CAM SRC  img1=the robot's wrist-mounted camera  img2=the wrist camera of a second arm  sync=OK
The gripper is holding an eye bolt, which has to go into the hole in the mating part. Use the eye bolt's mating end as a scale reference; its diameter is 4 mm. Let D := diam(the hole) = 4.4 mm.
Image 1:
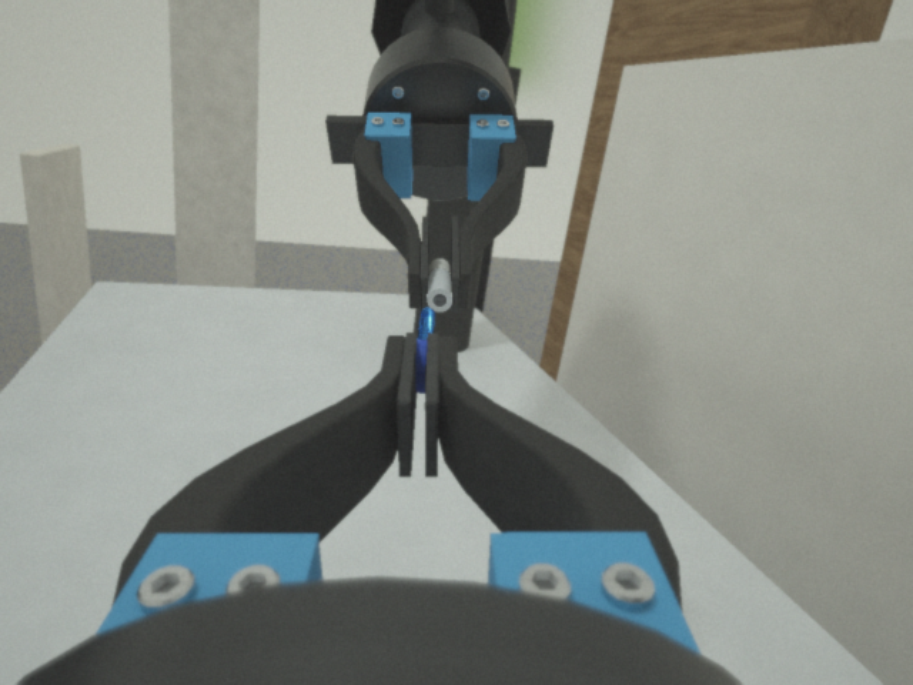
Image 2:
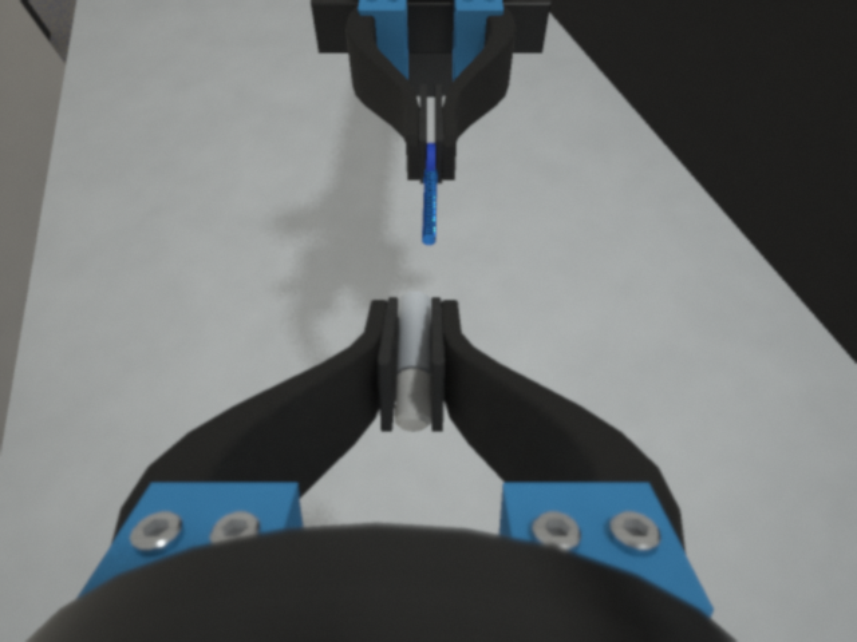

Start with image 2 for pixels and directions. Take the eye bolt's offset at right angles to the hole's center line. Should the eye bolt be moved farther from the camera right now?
Yes
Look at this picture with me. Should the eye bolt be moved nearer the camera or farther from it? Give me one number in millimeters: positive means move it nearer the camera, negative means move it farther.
-3 mm
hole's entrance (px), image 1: (439, 300)
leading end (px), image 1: (427, 313)
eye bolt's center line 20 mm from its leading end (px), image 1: (424, 342)
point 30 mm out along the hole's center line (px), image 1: (440, 339)
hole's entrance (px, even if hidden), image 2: (415, 301)
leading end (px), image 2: (428, 241)
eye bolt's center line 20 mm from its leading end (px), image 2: (430, 192)
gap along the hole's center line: 19 mm
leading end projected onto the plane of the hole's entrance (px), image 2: (428, 294)
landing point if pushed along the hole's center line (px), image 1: (428, 291)
